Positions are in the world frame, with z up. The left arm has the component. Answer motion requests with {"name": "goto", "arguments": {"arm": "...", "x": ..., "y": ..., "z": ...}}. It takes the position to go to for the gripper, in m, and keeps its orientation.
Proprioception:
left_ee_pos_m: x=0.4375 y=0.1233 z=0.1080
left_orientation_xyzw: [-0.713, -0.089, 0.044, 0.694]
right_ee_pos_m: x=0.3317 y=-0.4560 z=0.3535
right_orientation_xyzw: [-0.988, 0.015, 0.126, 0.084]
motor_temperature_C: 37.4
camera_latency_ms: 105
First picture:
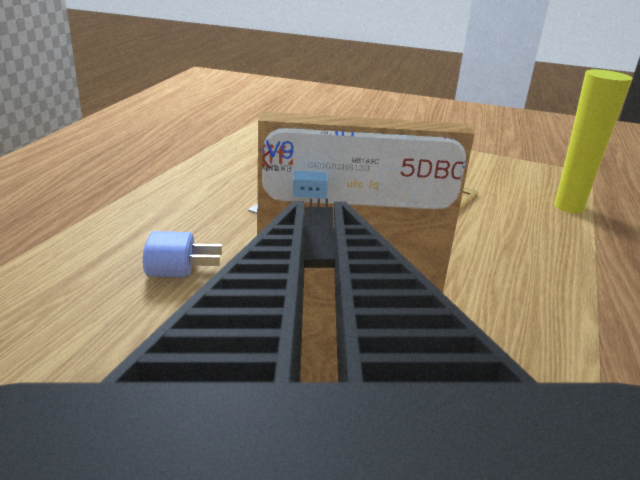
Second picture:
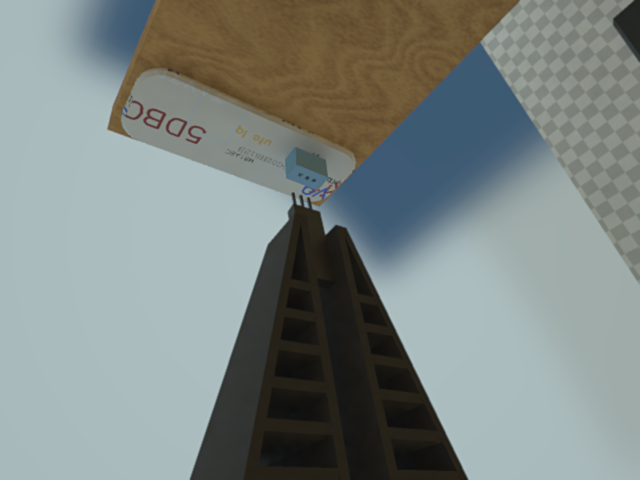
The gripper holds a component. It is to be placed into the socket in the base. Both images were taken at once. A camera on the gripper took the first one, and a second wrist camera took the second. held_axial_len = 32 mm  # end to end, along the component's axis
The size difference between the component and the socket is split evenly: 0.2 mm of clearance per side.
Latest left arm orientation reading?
[-0.713, -0.089, 0.044, 0.694]
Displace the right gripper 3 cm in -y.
{"name": "goto", "arguments": {"arm": "right", "x": 0.3317, "y": -0.4860, "z": 0.3535}}
